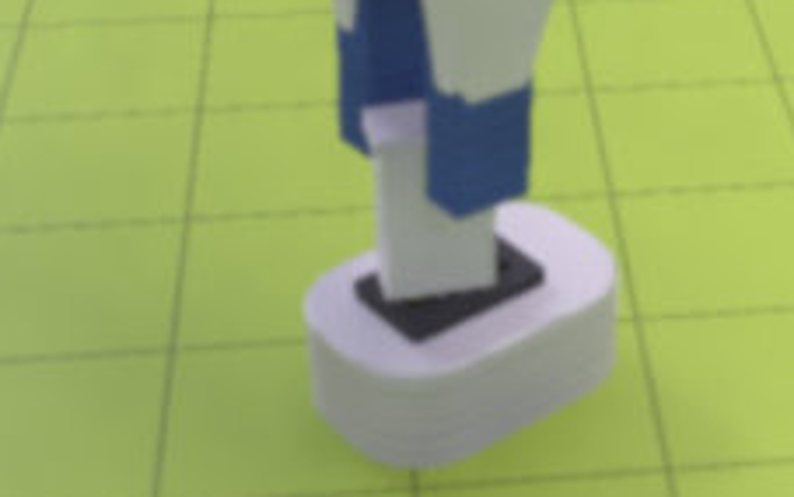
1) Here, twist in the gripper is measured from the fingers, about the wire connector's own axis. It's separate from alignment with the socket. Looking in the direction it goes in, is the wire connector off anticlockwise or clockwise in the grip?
clockwise
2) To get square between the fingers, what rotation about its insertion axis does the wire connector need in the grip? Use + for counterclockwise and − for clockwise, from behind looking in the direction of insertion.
24°
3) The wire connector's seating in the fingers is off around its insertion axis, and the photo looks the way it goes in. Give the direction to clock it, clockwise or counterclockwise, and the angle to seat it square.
counterclockwise, 24°
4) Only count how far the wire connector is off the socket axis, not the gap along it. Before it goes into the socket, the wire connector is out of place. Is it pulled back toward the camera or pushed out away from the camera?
Pulled back
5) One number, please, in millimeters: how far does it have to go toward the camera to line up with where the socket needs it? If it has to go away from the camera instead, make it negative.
-1 mm
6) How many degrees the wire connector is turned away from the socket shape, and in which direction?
24° clockwise
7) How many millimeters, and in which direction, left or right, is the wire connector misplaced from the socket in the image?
2 mm, left
